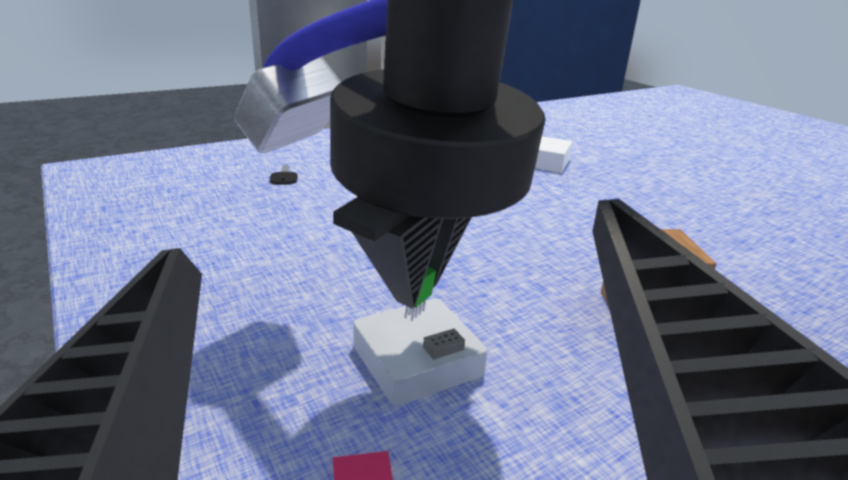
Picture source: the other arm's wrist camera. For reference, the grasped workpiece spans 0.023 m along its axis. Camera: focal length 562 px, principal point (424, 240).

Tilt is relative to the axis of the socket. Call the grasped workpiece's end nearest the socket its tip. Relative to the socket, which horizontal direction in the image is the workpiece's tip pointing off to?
Left
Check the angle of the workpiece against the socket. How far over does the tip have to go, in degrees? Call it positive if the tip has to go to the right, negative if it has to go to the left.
+5°
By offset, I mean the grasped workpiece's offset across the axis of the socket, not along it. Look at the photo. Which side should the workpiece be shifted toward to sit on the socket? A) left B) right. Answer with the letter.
B
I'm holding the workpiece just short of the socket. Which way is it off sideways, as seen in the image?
Left.
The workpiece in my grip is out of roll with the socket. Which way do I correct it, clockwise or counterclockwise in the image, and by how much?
Clockwise, by 31°.
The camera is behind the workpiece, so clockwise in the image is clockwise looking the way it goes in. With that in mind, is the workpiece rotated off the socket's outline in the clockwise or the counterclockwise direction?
It's rotated off in the counterclockwise direction.
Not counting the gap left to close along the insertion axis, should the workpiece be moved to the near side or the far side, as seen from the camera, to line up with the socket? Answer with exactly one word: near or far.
near
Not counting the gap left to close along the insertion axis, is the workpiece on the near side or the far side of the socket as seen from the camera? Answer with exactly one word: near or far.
far
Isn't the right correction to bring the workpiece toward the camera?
Yes
